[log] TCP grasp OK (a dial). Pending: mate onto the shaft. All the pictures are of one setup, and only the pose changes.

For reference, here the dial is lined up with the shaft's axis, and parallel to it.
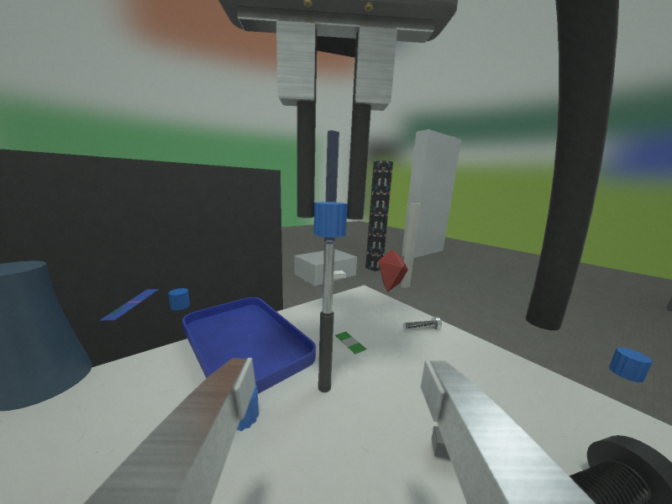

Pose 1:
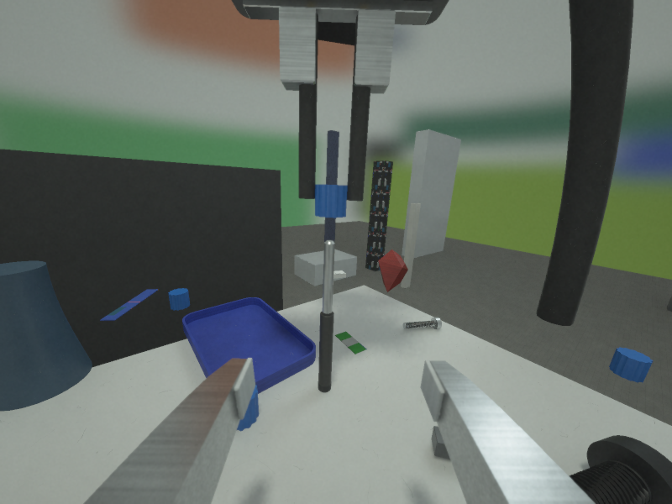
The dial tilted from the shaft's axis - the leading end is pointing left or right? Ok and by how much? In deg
right, 0.1°
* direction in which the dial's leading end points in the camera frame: [-0.04, 0.96, 0.27]
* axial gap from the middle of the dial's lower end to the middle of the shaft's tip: 0.0180 m

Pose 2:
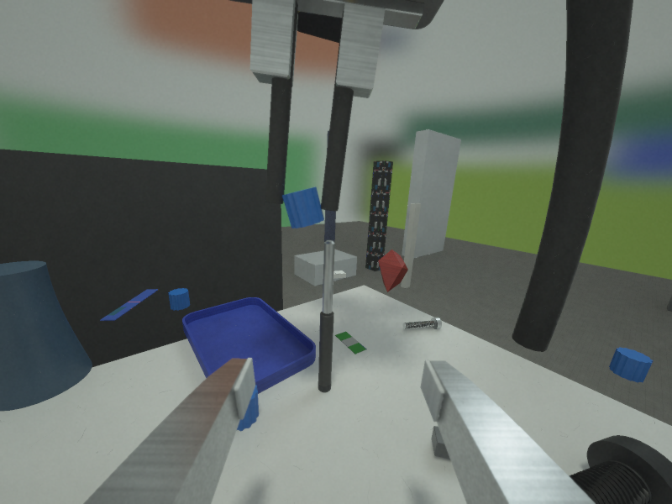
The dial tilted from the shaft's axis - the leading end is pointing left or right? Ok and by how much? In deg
right, 15.8°
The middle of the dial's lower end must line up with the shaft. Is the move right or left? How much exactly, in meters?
right, 0.0163 m
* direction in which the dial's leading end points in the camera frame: [0.23, 0.93, 0.28]
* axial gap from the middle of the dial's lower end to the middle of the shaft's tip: 0.0138 m

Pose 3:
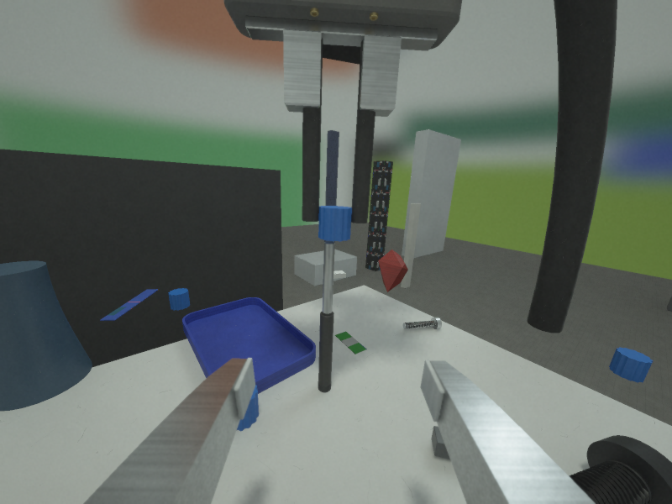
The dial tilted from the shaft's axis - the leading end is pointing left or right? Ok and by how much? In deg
0.0°
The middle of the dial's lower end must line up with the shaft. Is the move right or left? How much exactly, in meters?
left, 0.0035 m
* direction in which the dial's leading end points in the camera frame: [-0.04, 0.96, 0.27]
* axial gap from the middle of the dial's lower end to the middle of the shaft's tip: 0.0022 m

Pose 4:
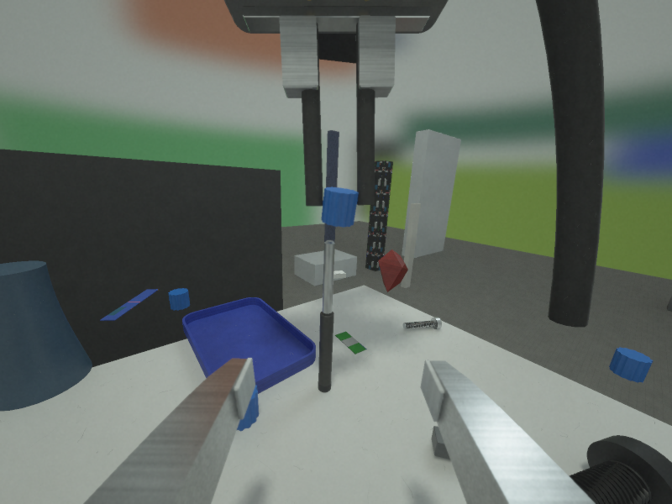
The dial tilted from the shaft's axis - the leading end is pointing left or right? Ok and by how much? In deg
left, 4.8°
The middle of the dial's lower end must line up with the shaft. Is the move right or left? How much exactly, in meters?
left, 0.0053 m
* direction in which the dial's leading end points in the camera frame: [-0.12, 0.91, 0.40]
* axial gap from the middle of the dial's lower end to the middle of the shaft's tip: 0.0147 m

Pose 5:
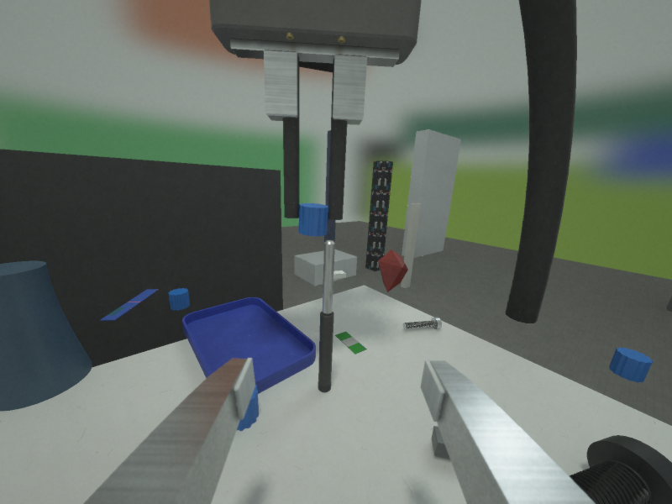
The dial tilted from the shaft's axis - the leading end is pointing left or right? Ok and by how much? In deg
left, 2.1°
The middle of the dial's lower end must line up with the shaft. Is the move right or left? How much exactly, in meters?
right, 0.0138 m
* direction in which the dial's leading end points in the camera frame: [-0.08, 0.94, 0.33]
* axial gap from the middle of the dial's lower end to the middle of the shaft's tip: 0.0011 m

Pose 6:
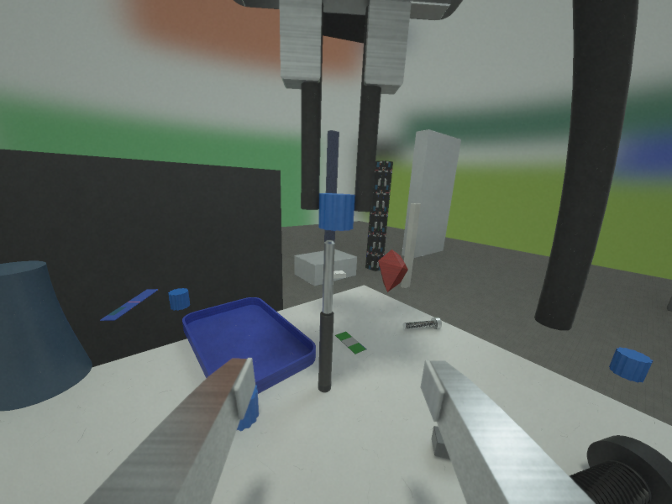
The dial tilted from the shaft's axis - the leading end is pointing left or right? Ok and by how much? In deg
0.0°
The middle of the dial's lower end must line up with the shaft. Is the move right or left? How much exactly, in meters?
left, 0.0042 m
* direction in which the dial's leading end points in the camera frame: [-0.04, 0.96, 0.27]
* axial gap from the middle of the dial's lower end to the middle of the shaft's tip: 0.0120 m

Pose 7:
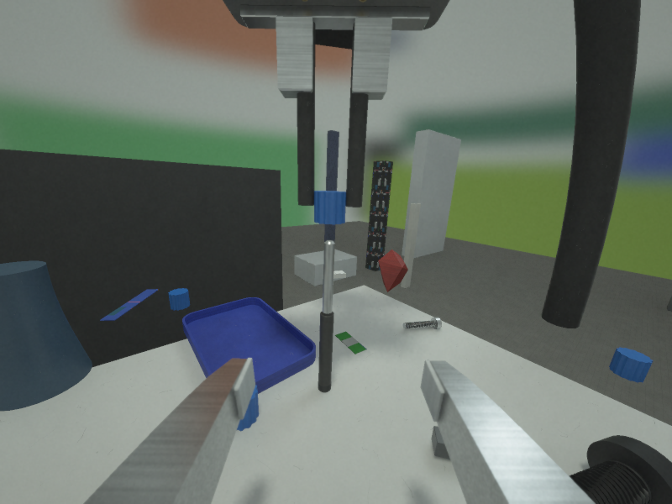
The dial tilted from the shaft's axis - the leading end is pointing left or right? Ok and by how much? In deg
right, 0.6°
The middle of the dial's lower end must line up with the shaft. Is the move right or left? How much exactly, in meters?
right, 0.0005 m
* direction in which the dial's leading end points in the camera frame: [-0.03, 0.96, 0.28]
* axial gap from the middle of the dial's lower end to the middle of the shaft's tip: 0.0132 m
